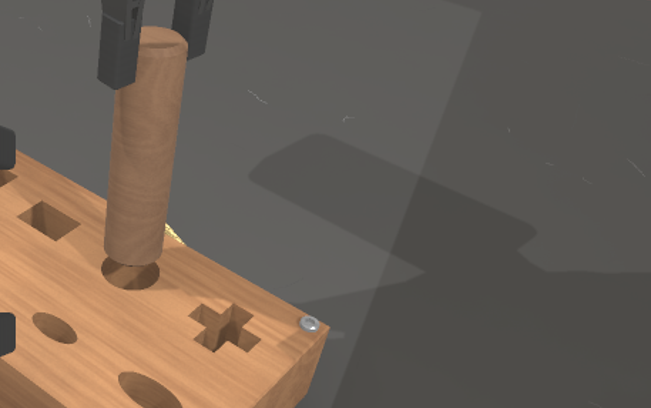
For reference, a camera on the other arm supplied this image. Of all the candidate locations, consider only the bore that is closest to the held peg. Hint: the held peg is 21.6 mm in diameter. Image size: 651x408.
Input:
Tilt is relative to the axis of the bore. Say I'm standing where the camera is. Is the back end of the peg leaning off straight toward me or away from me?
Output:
Away
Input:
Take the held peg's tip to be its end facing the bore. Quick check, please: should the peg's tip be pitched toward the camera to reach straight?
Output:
No
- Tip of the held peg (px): (132, 252)
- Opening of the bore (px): (130, 270)
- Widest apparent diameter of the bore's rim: 59 px
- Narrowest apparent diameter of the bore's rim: 39 px
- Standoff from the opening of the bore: 8.9 mm
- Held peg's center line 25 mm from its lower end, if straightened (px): (139, 198)
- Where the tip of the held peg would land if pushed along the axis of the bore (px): (130, 270)
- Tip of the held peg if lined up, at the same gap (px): (132, 252)
